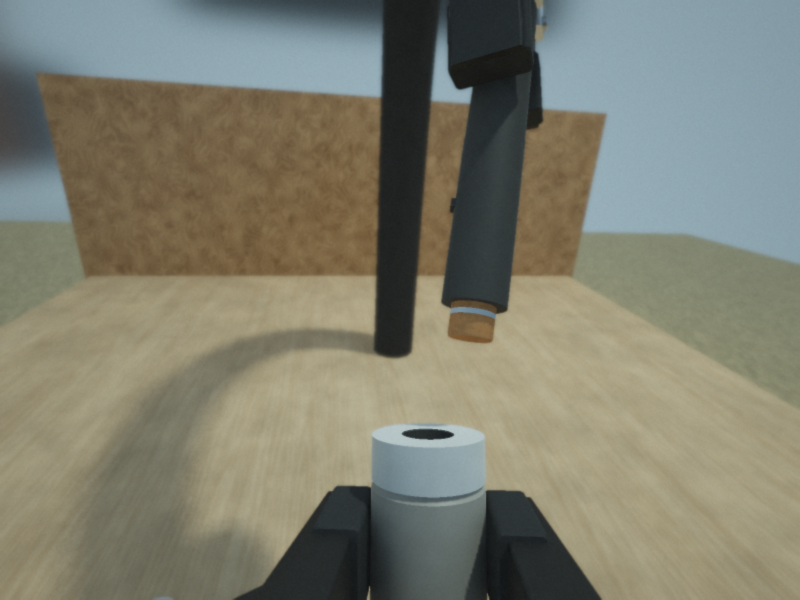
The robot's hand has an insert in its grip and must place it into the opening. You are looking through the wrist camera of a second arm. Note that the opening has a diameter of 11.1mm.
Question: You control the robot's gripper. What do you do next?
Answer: Tilt the insert's tail end 8 degrees left and 7 degrees towards the camera, pivoting on its tip. Shift the insert 9.7 mm left and 5.9 mm towards the camera. Then push it straight in.
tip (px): [469, 339]
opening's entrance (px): [427, 433]
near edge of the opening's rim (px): [426, 439]
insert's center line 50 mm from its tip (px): [492, 153]
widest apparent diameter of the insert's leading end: 44 px
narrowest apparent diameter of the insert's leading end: 6 px
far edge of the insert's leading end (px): [468, 341]
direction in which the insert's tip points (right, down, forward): [-0.16, 0.96, -0.21]
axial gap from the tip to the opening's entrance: 21.0 mm
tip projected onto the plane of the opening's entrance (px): [470, 429]
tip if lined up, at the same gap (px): [427, 338]
